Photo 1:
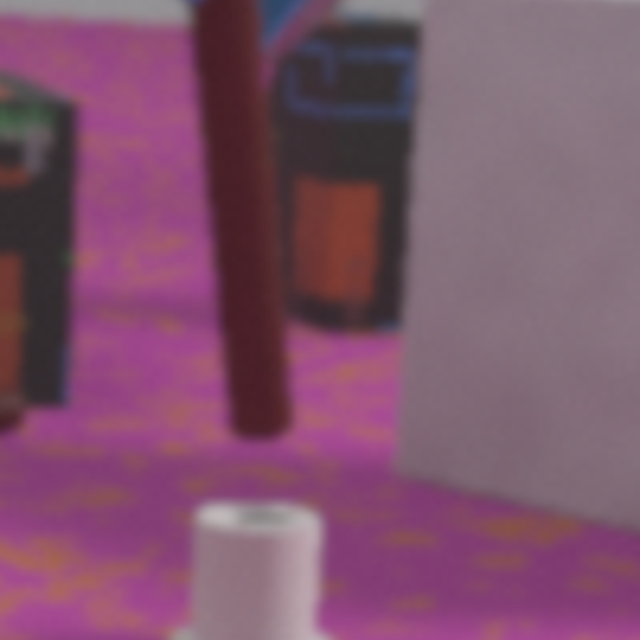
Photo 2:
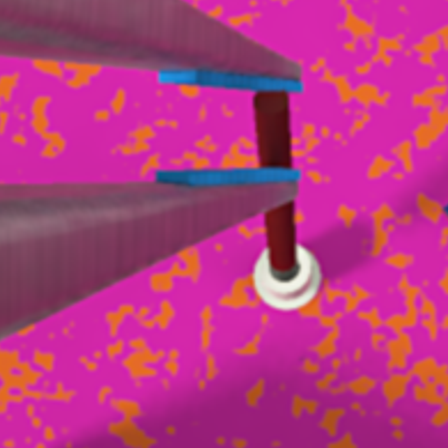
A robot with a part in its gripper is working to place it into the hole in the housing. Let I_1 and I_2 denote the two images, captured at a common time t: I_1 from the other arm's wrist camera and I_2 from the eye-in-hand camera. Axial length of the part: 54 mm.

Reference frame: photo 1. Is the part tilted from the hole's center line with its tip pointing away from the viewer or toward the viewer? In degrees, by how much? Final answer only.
19 degrees away
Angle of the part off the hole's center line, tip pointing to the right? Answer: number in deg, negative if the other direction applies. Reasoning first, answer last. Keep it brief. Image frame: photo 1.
Tip at (261, 425)
30 mm back along its center line: (235, 135)
If it were straight, that would be at (277, 108)
The difference has a component of 40.5 px to the left
At about 10.89 px/mm, that's 40.5 / 10.89 = 3.7 mm
Its top leans asin(3.7 / 30) = 7° that way, so its tip points to the right
Answer: 7
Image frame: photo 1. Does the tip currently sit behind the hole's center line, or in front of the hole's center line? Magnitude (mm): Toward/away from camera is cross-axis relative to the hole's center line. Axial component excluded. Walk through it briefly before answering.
Tip at (261, 425), hole at (258, 517)
Gap along the axis ≈ 9.0 mm
Pushed straight in, it lands at (256, 517)
Its miss has a component of 0.0 px toward the viewer
Scale that way ≈ 2.19 px/mm
Offset = 0.0 / 2.19 = 0.0 mm
Answer: 0.0 mm
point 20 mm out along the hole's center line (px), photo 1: (268, 311)
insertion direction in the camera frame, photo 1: [-0.03, 0.96, 0.27]
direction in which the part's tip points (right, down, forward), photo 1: [0.11, 0.83, 0.55]
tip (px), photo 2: (282, 259)
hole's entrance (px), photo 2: (284, 266)
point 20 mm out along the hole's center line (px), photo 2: (279, 249)
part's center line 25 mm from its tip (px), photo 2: (278, 194)
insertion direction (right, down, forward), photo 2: [0.04, 0.40, 0.92]
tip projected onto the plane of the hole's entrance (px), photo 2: (284, 266)
